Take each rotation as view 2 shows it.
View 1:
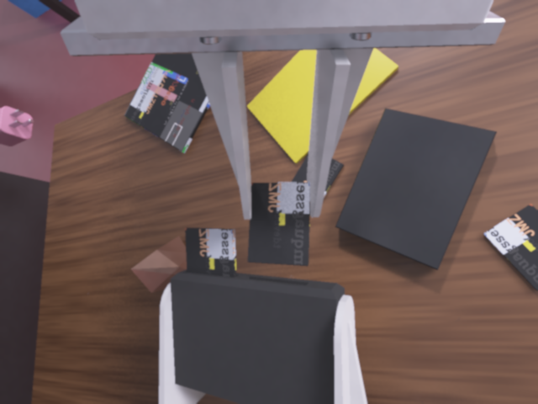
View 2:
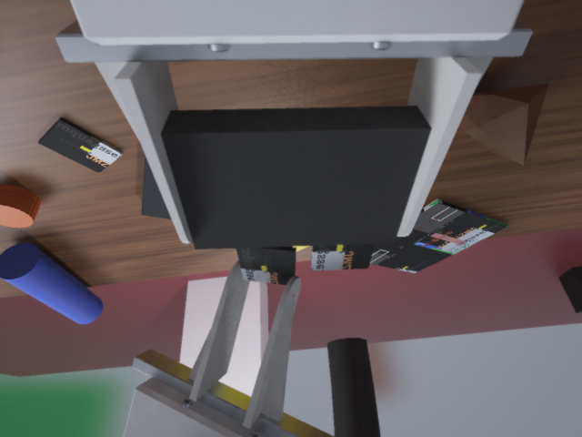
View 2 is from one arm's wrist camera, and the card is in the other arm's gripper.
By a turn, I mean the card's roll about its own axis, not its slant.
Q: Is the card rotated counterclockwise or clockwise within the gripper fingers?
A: counterclockwise

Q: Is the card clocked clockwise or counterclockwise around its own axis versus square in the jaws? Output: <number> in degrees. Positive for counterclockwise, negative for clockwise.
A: 16.1
